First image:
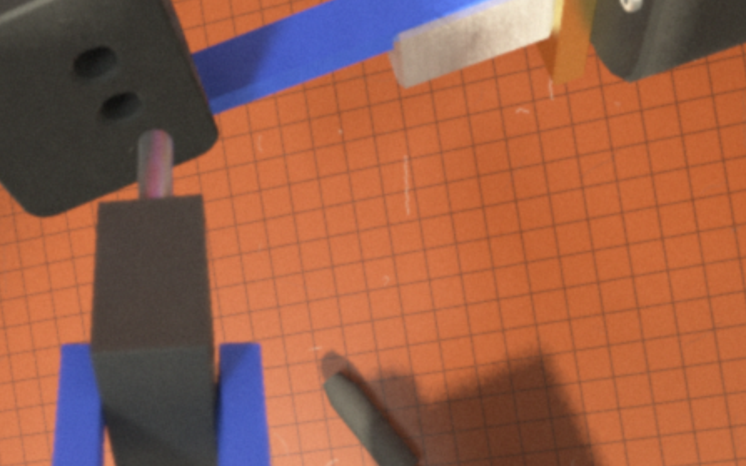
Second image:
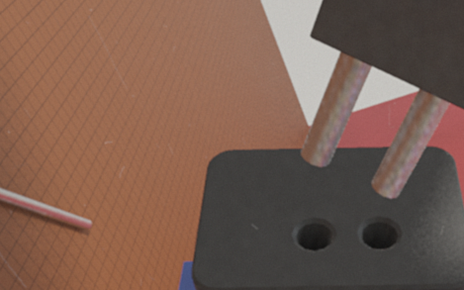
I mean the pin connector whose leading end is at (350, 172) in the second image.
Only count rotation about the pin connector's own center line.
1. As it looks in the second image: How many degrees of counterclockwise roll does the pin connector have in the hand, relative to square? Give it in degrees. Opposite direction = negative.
5.3
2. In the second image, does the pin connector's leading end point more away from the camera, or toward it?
away
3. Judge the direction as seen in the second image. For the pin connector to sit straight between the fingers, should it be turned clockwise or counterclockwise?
clockwise
